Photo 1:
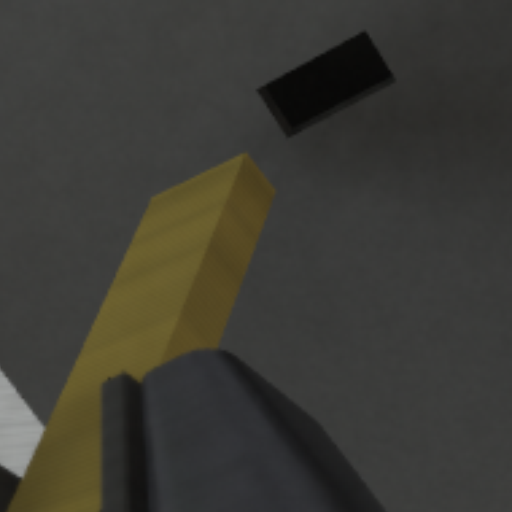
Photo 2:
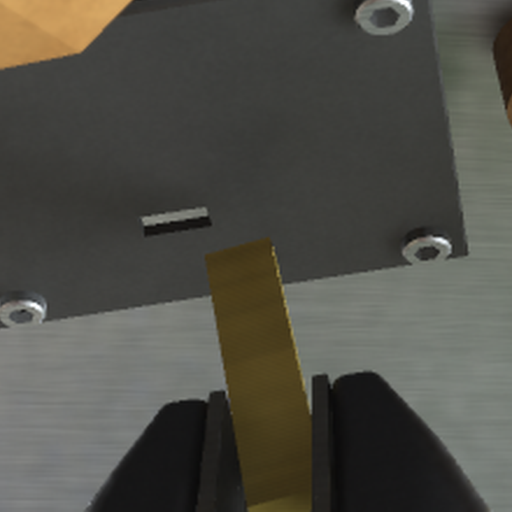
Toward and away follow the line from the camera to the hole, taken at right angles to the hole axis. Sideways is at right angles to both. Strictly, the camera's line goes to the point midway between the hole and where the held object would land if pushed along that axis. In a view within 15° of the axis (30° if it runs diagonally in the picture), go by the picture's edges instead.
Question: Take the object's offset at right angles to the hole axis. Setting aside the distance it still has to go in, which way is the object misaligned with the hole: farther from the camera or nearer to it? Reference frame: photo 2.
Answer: Nearer
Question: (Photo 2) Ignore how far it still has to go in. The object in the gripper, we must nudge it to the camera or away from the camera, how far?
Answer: Away from the camera, 2.7 mm.
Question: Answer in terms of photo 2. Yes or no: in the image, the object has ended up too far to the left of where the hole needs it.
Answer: No
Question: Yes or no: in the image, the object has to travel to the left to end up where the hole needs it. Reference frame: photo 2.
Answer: Yes
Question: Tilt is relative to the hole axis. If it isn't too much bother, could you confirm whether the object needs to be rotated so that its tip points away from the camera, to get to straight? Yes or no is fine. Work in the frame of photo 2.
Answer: No
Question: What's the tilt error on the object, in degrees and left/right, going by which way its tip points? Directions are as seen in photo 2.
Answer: 5.9° left
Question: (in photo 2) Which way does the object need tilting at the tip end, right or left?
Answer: Right
